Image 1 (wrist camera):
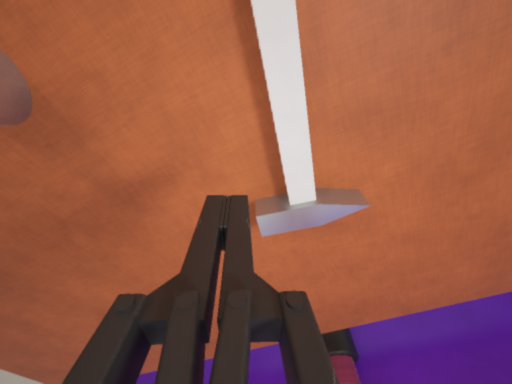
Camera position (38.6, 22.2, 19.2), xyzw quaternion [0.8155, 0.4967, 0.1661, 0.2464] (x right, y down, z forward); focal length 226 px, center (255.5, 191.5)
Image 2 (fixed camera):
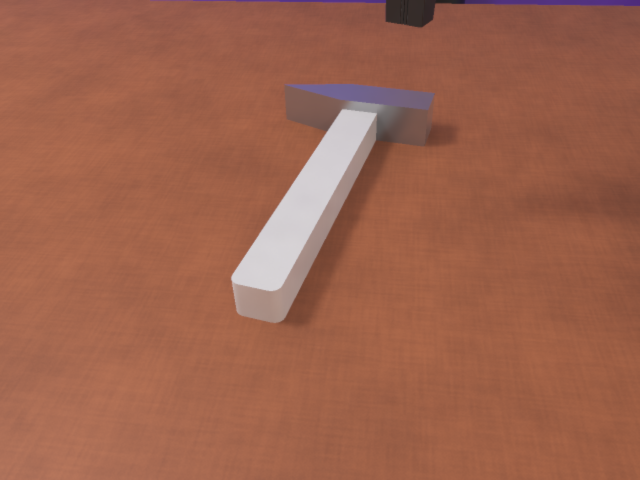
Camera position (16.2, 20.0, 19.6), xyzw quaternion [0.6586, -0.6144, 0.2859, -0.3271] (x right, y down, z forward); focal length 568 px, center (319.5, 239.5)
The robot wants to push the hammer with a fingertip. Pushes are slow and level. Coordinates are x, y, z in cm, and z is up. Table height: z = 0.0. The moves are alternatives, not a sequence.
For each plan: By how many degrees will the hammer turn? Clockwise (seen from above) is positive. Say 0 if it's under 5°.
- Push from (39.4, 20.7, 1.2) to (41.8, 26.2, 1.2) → 22
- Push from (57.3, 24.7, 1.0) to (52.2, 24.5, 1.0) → -34
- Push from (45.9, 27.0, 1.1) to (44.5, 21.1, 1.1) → -23
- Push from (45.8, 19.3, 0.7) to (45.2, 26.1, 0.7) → 33
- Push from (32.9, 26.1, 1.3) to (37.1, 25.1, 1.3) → 0
